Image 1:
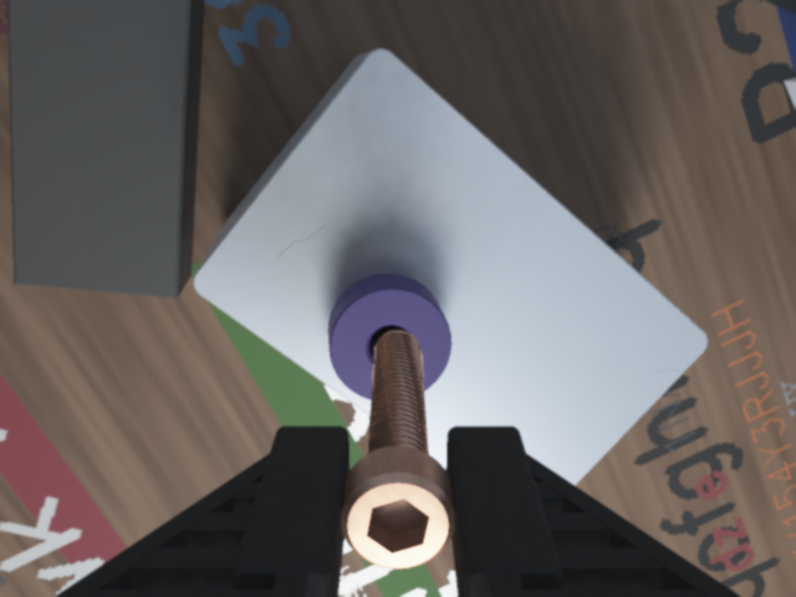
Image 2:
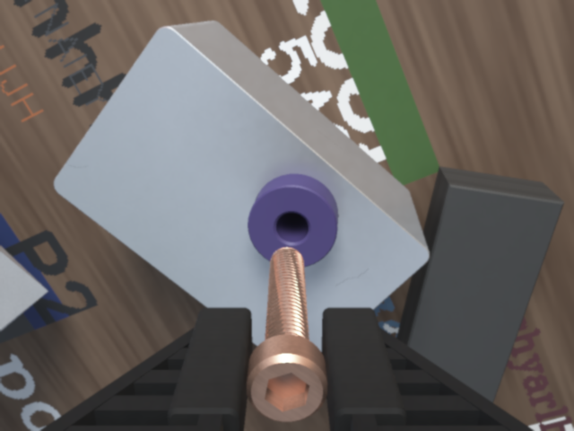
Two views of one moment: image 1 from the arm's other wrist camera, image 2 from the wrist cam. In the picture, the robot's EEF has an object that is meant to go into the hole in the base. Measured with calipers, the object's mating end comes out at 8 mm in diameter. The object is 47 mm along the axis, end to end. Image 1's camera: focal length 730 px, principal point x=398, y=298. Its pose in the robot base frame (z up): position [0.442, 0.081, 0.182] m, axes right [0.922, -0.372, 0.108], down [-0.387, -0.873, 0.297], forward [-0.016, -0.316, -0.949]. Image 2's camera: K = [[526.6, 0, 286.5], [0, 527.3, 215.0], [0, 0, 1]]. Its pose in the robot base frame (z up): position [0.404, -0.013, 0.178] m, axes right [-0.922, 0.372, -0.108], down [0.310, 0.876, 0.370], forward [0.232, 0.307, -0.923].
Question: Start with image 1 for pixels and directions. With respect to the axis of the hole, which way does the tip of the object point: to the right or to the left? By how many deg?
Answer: 7 deg right
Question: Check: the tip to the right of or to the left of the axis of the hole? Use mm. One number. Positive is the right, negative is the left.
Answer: 1.0
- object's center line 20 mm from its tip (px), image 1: x=397, y=407
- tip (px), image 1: x=397, y=350
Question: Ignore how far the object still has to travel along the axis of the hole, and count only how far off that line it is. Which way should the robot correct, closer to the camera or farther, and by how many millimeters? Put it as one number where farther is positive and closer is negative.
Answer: +3.5 mm
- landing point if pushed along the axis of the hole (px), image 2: x=291, y=241
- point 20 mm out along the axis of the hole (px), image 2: x=282, y=265
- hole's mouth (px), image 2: x=292, y=228
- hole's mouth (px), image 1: x=391, y=347
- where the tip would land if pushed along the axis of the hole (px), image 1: x=391, y=328
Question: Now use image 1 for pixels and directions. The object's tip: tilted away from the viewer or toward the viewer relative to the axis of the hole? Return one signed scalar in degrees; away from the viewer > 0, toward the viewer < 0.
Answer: -1
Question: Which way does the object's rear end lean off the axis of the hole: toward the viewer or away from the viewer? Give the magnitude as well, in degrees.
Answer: 1 deg away
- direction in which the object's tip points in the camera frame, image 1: [0.00, -0.34, 0.94]
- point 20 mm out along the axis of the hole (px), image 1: x=403, y=392
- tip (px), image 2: x=287, y=261
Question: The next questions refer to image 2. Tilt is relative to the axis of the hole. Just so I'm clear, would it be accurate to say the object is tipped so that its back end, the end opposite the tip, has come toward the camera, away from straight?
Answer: Yes
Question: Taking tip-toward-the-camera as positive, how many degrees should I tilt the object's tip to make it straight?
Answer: 4 degrees
